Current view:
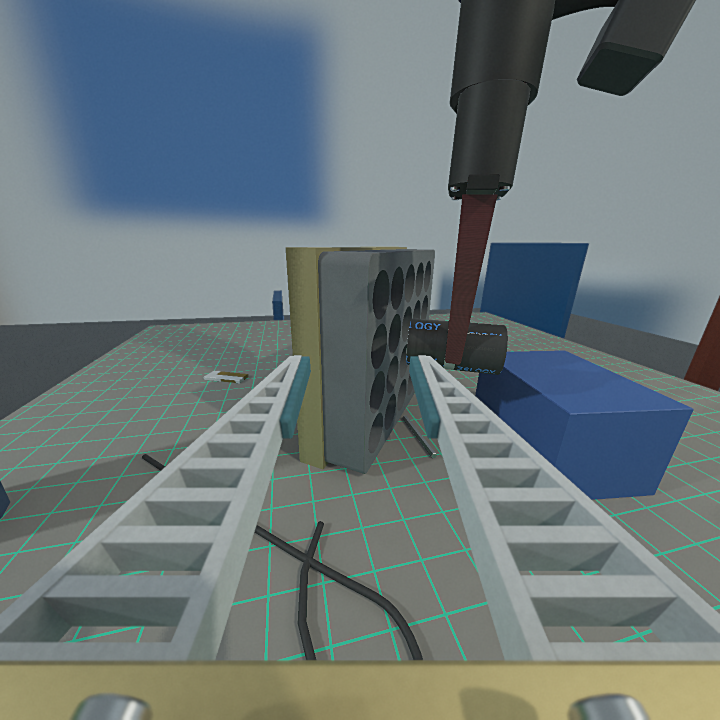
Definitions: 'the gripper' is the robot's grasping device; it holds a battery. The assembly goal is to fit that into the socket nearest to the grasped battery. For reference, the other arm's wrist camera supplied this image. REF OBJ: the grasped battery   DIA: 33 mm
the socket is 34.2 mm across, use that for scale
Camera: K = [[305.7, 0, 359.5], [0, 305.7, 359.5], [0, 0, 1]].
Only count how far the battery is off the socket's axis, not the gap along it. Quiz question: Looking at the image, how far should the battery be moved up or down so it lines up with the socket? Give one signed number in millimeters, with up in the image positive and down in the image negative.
-7 mm
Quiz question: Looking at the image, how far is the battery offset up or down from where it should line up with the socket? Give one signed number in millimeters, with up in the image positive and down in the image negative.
+7 mm
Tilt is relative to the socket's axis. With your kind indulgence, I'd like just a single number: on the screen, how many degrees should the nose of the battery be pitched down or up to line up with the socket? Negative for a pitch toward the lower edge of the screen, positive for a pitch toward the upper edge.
+3°
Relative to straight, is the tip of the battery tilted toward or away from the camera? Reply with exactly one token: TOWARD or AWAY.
TOWARD
